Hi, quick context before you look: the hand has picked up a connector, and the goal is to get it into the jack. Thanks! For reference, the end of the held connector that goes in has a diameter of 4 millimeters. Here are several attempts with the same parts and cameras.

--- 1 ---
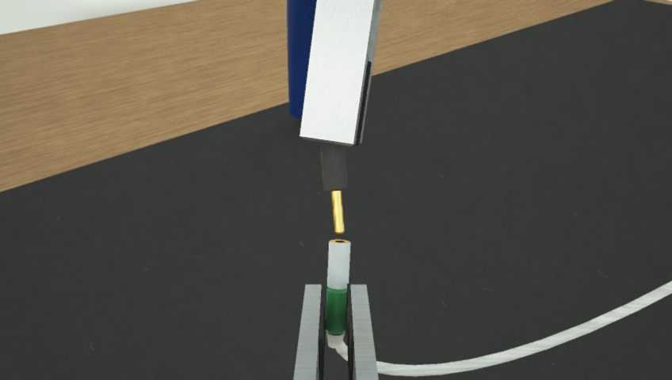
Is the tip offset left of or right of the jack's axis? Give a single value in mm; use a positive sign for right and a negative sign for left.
0
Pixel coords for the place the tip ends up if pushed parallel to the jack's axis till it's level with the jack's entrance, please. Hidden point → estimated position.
(339,242)

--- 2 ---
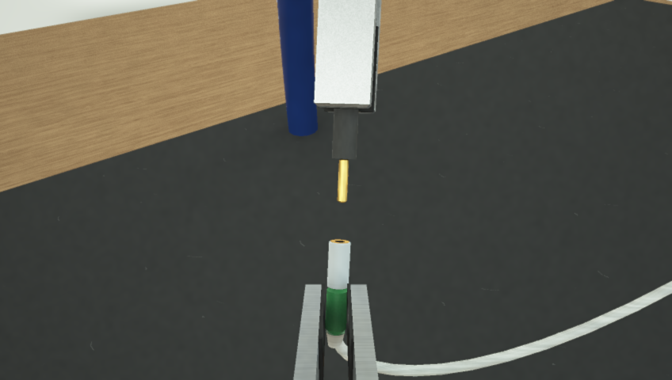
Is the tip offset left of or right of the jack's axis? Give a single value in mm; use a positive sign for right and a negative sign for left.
0
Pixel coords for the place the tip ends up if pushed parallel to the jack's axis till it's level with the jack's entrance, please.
(340,241)

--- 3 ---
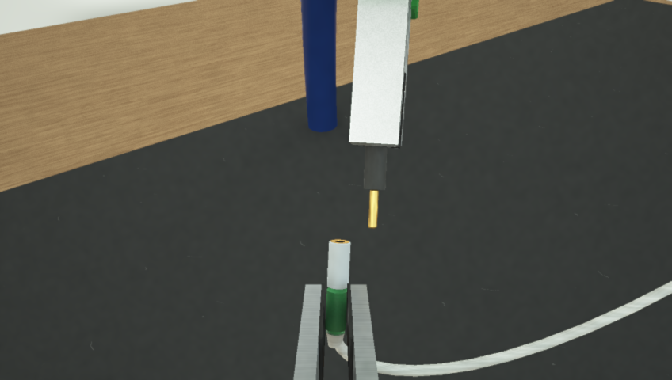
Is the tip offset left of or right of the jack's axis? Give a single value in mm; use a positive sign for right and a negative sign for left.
+14
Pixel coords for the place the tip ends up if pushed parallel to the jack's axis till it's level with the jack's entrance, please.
(372,234)
